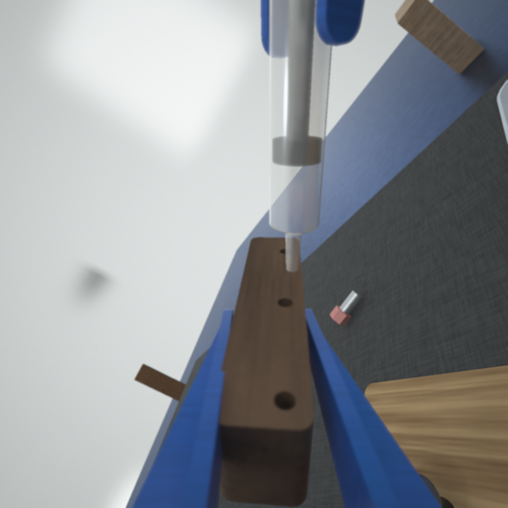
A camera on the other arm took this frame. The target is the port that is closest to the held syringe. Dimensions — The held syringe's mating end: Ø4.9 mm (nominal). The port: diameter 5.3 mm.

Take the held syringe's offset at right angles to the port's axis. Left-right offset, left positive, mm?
-2.0 mm
